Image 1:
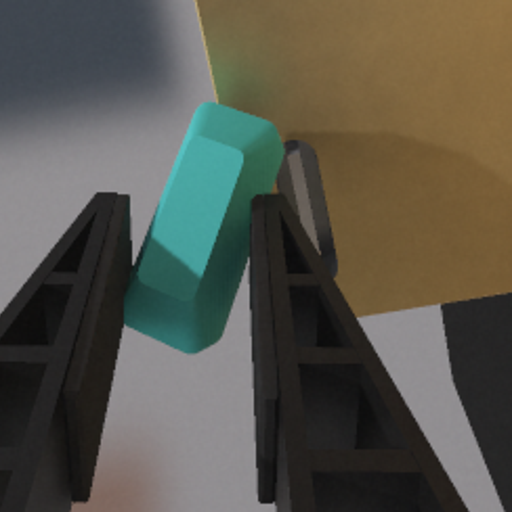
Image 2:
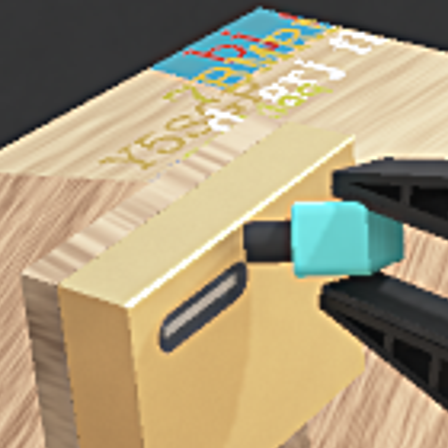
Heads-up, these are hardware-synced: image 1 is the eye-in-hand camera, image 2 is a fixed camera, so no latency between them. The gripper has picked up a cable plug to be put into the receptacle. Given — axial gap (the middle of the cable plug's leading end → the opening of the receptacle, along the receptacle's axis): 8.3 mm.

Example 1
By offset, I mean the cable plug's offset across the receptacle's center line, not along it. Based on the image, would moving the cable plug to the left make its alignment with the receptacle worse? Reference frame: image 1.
Yes
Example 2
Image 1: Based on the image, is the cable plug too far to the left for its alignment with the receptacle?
Yes
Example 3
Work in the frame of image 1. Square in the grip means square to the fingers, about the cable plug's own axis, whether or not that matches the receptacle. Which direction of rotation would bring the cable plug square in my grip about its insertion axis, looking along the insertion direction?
Counterclockwise
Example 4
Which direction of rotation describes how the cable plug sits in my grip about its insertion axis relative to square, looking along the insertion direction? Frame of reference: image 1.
Clockwise
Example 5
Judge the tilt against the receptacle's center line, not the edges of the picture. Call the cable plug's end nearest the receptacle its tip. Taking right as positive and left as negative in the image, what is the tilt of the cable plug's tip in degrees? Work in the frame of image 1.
5°
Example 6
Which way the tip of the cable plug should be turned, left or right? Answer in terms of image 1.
It should be turned to the left.
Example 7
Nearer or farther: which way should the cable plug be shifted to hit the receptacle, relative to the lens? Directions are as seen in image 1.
Farther
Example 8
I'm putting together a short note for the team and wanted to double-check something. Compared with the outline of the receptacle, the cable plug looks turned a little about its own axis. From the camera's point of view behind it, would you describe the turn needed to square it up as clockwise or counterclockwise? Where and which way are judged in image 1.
Counterclockwise
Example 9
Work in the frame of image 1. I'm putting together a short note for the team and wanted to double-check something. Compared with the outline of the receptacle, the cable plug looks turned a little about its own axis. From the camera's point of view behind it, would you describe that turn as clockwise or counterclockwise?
Clockwise
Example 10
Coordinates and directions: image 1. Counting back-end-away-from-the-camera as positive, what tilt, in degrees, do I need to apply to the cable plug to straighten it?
32 degrees
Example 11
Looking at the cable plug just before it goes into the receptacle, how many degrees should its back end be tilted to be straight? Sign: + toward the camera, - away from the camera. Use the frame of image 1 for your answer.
-32°
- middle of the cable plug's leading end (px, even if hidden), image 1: [224, 229]
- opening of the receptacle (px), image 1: [305, 214]
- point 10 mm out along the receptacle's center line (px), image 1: [310, 244]
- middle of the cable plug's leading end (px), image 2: [249, 243]
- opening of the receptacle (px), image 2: [204, 306]
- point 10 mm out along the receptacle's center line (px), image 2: [249, 320]
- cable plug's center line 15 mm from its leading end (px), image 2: [335, 239]
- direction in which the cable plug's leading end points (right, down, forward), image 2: [-0.98, 0.04, 0.17]
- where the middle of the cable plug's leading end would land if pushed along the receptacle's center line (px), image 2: [211, 232]
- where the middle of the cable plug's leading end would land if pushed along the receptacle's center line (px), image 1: [226, 206]
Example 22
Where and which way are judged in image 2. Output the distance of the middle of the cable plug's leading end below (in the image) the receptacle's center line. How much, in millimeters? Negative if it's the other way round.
-13
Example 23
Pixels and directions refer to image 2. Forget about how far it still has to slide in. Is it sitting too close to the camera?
Yes
